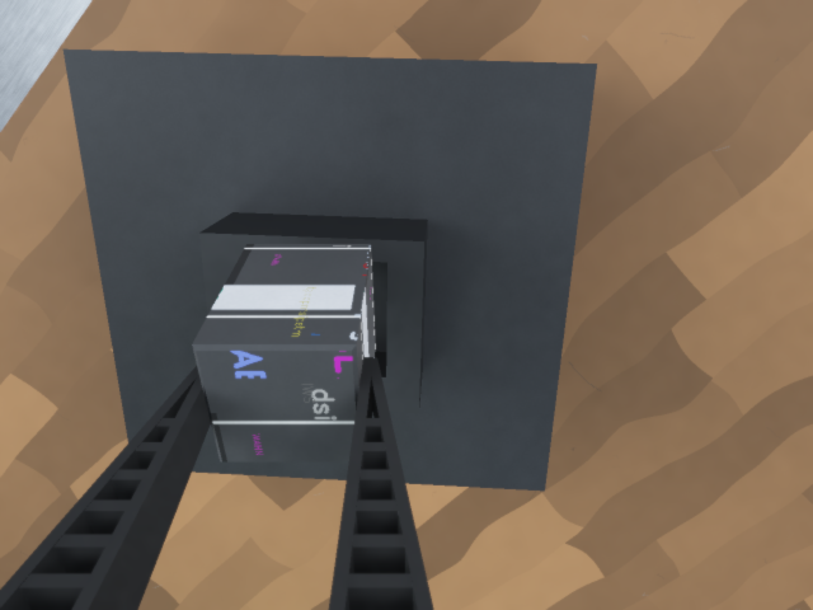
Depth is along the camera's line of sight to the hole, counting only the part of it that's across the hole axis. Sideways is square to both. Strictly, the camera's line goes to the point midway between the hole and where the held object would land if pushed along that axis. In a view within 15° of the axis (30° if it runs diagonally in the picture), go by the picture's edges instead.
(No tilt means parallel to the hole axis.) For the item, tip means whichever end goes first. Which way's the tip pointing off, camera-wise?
Toward the camera.

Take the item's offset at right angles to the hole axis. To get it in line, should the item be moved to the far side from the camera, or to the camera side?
To the far side from the camera, 15 mm.

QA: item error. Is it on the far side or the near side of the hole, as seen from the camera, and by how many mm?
Near side, 15 mm

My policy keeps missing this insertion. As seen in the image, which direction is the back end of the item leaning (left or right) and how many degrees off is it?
Right, 8.0 degrees
